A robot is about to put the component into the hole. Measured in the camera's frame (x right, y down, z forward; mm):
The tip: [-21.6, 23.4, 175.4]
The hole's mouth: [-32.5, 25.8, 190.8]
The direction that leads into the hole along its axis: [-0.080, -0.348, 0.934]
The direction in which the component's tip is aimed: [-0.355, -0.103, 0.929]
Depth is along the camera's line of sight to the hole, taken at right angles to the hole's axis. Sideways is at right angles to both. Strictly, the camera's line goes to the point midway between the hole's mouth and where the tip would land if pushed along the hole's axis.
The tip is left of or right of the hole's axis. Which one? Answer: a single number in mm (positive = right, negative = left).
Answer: 8.5
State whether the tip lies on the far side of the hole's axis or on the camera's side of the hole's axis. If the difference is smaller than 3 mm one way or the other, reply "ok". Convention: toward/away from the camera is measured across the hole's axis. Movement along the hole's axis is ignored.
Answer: camera's side
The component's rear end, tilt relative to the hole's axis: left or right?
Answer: right
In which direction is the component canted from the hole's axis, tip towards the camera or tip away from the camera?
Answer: away
